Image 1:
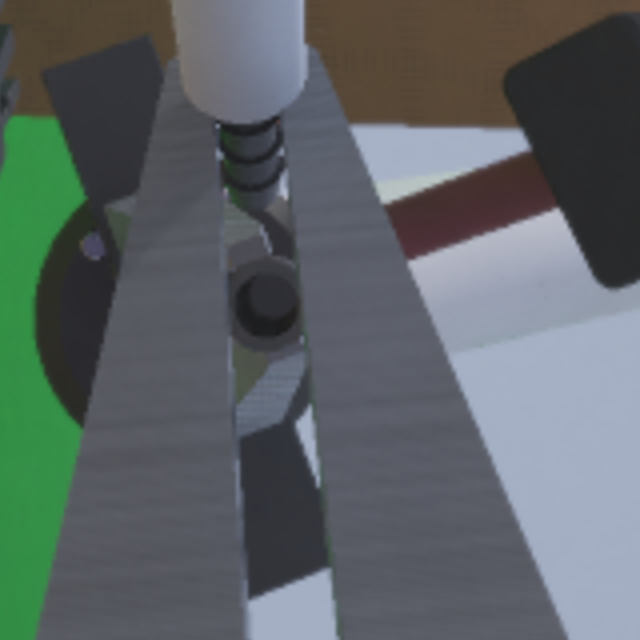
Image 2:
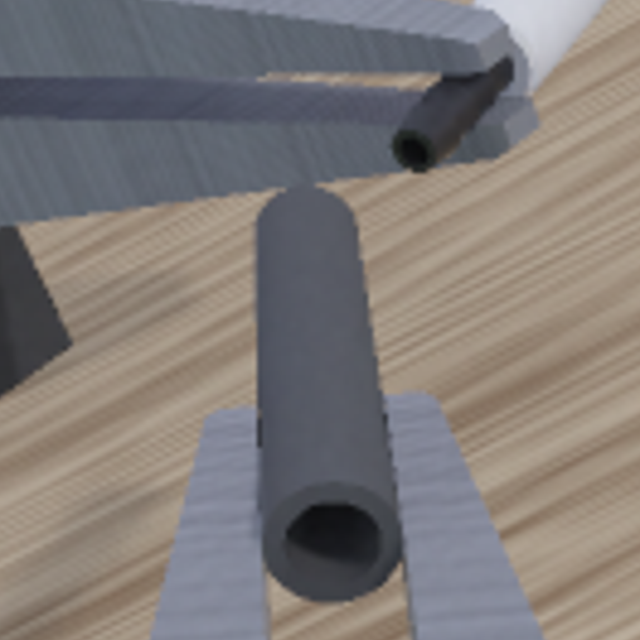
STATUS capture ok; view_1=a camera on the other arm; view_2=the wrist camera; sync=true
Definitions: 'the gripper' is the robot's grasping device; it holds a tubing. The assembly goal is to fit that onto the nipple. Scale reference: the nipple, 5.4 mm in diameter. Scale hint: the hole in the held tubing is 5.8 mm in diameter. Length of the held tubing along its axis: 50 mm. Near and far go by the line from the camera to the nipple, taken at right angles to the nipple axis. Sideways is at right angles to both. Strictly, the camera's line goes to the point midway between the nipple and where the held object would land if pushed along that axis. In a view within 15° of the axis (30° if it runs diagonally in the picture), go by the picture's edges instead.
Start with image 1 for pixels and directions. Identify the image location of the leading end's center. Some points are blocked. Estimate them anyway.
[266, 305]
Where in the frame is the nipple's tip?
[254, 189]
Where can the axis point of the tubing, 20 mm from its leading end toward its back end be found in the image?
[270, 299]
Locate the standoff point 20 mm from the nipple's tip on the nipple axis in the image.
[264, 305]
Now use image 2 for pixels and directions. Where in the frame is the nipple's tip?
[413, 151]
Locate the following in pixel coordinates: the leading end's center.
[305, 233]
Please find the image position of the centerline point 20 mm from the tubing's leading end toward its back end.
[314, 336]
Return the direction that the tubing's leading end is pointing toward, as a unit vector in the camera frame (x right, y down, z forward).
[-0.05, -0.46, 0.89]
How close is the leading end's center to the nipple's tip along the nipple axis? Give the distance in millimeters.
13.3 mm
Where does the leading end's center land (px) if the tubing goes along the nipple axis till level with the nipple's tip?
[375, 154]
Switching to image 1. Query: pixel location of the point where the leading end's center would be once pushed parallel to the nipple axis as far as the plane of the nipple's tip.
[259, 227]
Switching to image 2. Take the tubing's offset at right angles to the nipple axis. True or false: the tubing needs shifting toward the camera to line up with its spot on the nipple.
True
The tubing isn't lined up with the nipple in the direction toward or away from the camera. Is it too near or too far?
Too far
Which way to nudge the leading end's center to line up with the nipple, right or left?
right
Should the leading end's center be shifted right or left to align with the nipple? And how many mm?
2.3 mm right
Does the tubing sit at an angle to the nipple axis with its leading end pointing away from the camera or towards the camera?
away
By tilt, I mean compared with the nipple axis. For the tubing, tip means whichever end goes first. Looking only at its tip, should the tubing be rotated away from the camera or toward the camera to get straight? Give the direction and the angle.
Toward the camera, 27°
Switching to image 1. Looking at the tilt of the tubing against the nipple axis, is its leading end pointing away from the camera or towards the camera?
towards
